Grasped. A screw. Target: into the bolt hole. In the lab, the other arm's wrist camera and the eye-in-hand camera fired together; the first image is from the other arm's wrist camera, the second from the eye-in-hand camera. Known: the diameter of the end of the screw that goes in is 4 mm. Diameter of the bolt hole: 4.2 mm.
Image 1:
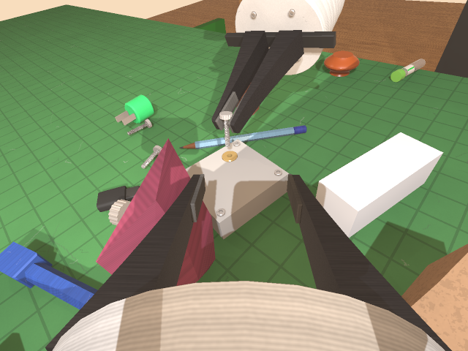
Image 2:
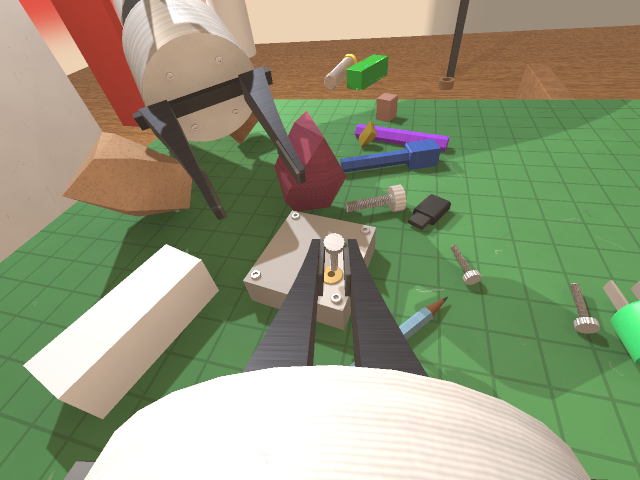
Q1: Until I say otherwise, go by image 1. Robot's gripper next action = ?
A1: Tilt the screw's top 4.9° left and 12.3° towards the camera, pivoting on its tip. Move the screw 2.9 mm towards the camera. Then guide it straight in.
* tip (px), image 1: x=227, y=146
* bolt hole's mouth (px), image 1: x=229, y=155
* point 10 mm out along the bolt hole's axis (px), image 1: x=228, y=145
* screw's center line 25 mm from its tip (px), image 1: x=226, y=115
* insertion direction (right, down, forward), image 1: [0.11, 0.70, 0.70]
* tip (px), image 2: x=333, y=268
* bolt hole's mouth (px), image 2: x=331, y=273
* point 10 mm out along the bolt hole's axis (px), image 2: x=330, y=262
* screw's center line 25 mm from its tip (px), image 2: x=334, y=243
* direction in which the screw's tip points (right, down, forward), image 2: [0.04, 0.53, 0.85]
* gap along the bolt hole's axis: 7.6 mm
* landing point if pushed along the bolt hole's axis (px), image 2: x=334, y=277
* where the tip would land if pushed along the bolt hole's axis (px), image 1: x=229, y=153
